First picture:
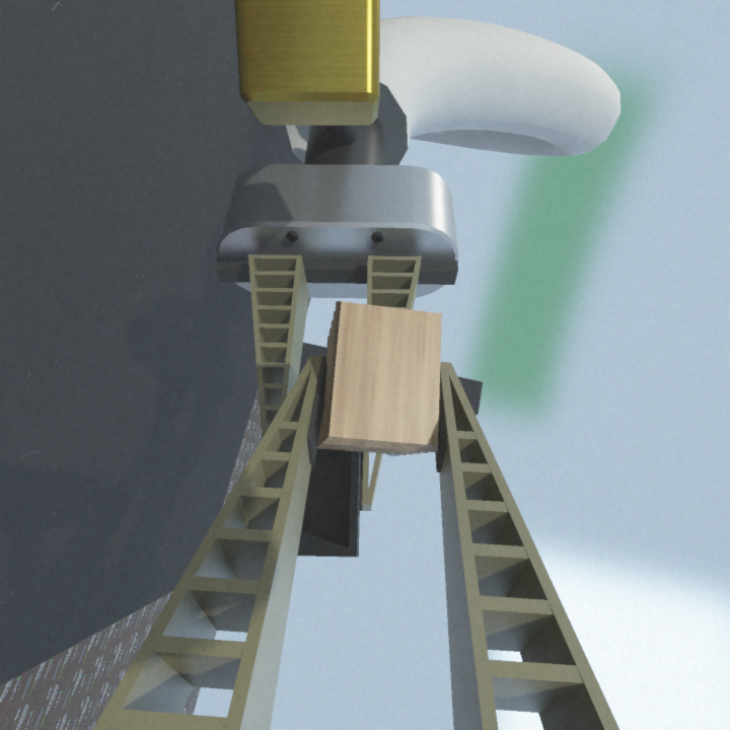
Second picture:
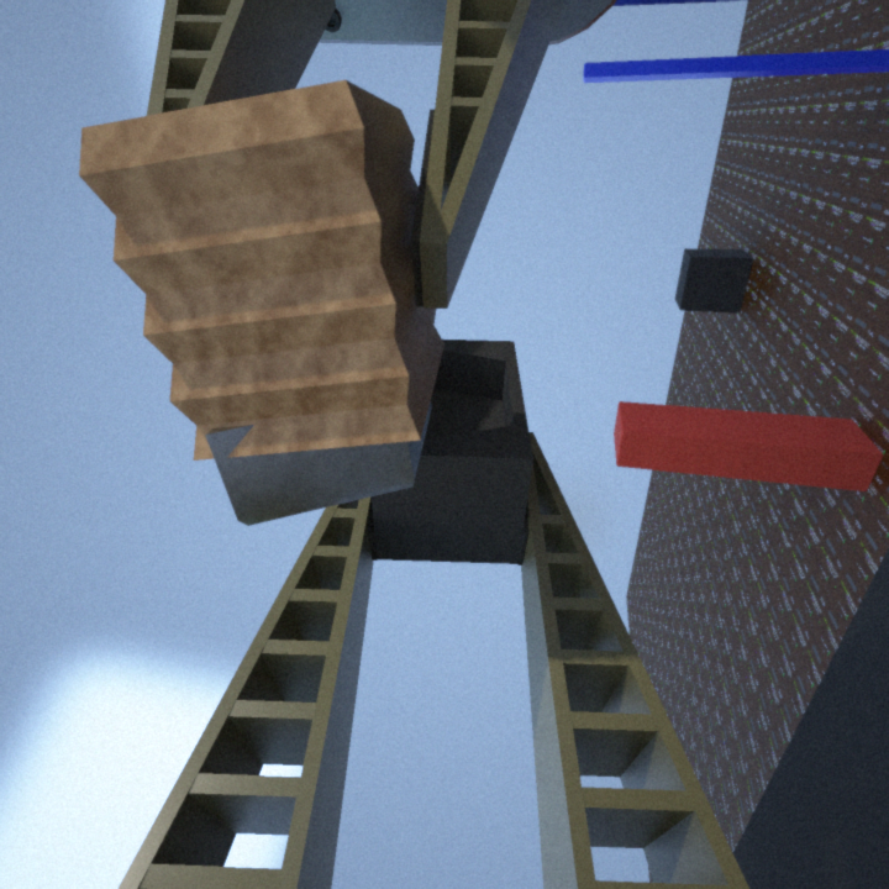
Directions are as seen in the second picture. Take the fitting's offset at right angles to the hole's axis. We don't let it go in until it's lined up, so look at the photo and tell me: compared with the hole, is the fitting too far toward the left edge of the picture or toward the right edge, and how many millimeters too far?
Toward the left edge, 15 mm

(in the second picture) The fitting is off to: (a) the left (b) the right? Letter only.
a

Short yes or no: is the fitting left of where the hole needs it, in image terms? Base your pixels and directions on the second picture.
Yes

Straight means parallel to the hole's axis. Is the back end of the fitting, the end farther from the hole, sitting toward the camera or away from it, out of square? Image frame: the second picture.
Away from it

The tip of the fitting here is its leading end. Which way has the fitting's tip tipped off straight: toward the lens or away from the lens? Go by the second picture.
Toward the lens, by 11°.

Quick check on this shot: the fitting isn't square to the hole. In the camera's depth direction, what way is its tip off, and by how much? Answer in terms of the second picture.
Toward the camera, 11°

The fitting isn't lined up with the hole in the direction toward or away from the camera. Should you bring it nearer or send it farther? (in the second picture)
Farther

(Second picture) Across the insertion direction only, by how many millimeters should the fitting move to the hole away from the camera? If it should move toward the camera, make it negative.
+23 mm

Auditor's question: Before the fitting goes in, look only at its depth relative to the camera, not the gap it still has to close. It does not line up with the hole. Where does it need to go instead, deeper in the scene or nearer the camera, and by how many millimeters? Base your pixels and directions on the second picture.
Deeper in the scene, 23 mm

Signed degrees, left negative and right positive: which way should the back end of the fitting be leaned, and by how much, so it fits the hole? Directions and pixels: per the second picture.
+8°

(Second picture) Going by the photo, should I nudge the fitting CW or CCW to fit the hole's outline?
Nudge it 2° CCW.
